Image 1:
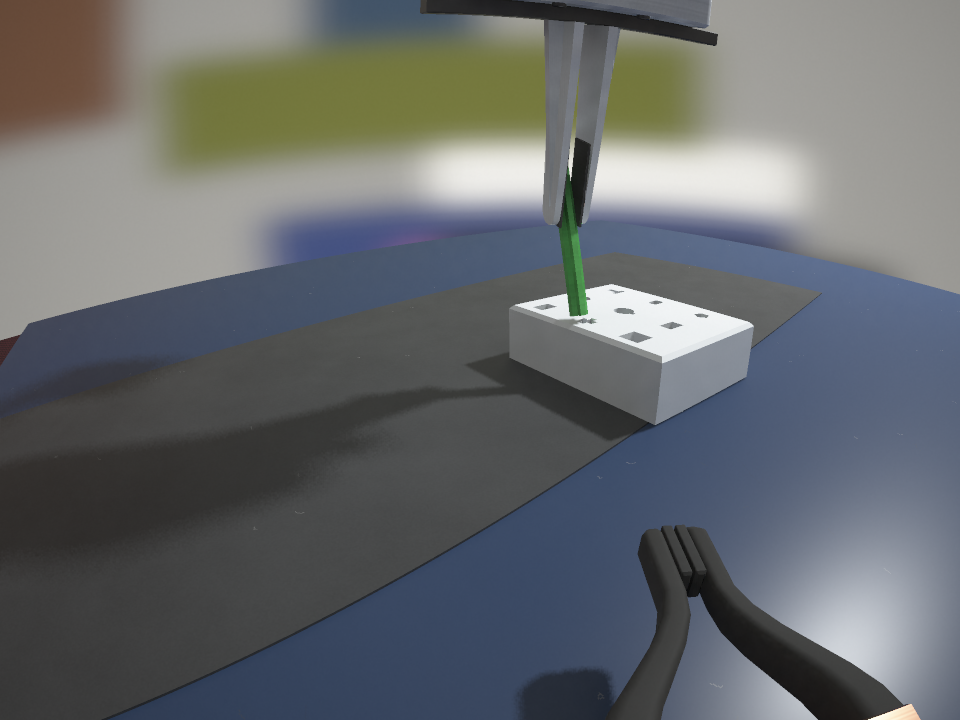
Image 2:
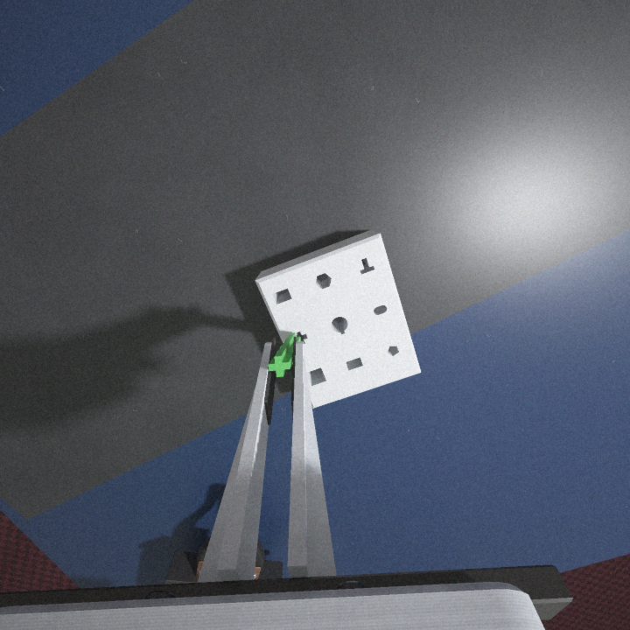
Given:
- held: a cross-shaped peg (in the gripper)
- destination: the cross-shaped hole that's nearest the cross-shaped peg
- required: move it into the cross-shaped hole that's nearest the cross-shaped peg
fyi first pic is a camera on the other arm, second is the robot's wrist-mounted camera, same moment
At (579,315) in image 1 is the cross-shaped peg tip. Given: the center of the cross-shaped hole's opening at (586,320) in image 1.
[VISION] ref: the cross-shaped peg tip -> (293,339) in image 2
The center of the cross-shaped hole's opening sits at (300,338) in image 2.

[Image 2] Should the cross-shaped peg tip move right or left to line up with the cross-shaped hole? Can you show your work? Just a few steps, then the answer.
Tip at (293,339), cross-shaped hole at (300,338)
Gap along the axis ≈ 2.5 mm
Pushed straight in, it lands at (294,337)
Its miss has a component of 6.1 px left
Scale that way ≈ 1.74 px/mm
Offset = 6.1 / 1.74 = 3.5 mm
=> Right
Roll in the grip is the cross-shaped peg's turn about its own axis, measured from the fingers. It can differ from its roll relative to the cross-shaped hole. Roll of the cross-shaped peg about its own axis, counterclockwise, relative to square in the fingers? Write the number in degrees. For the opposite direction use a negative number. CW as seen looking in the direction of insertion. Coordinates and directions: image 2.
4
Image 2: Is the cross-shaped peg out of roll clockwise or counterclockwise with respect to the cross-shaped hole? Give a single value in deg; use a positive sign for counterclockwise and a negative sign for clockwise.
-14
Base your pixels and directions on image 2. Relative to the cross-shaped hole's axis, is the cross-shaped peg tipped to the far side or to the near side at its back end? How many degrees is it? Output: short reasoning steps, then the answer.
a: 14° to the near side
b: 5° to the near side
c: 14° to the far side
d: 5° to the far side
If it were straight, the cross-shaped peg would be seen about 24° from end-on
It's seen about 10° from end-on
Its back end leans 24 - 10 = 14° to the near side, so its tip points to the far side
=> a
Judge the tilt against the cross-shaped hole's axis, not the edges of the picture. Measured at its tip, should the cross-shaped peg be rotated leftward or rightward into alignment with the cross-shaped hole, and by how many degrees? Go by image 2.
Leftward, 4°
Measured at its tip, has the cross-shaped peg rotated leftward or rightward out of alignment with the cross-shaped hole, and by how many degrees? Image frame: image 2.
Rightward, 4°
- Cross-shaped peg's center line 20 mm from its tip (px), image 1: (573,268)
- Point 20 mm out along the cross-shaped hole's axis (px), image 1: (588,274)
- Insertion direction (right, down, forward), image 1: [0.03, 0.93, 0.37]
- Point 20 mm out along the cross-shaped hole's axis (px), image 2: (299,354)
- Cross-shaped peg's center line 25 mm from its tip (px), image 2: (289,347)
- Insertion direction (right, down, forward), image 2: [-0.03, -0.33, 0.94]
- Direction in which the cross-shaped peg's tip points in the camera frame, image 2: [0.02, -0.08, 1.00]
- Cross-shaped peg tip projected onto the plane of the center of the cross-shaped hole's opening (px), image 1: (578,320)
